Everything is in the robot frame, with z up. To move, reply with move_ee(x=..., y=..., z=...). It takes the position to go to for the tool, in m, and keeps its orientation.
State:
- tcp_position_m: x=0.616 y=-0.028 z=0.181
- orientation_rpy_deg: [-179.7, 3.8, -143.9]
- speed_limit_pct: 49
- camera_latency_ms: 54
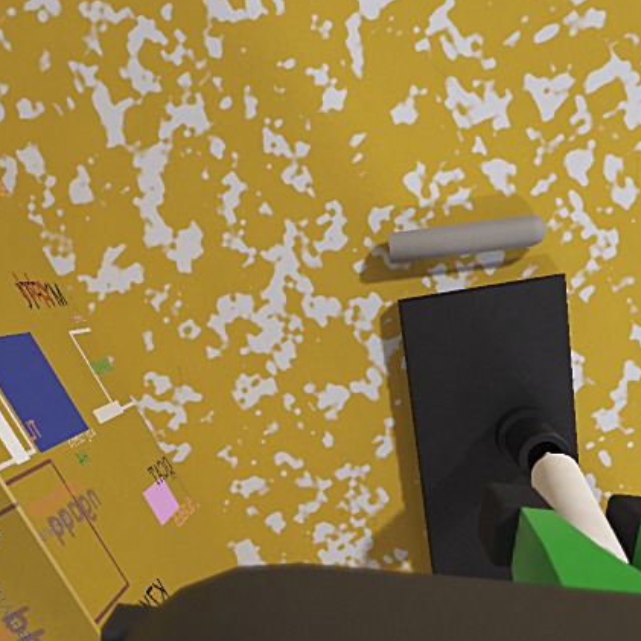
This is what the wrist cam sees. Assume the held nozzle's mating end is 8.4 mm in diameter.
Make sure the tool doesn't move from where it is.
move_ee(x=0.616, y=-0.028, z=0.181)
